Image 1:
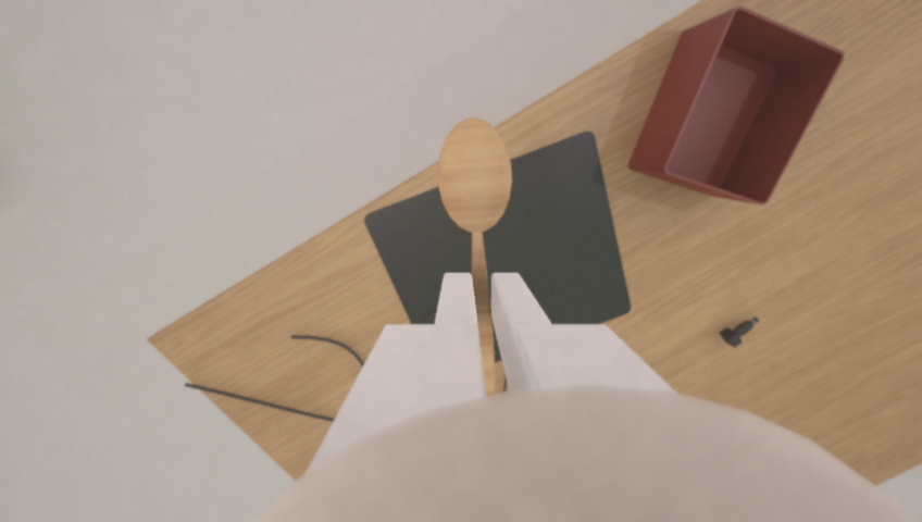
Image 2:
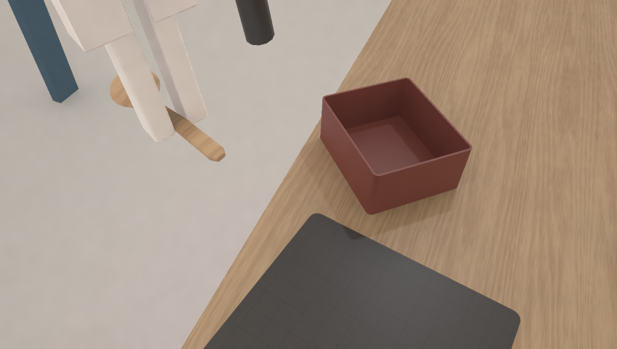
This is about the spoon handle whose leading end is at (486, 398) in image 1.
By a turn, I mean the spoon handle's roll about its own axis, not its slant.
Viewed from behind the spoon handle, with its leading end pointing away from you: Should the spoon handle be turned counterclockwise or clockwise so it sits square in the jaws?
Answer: counterclockwise
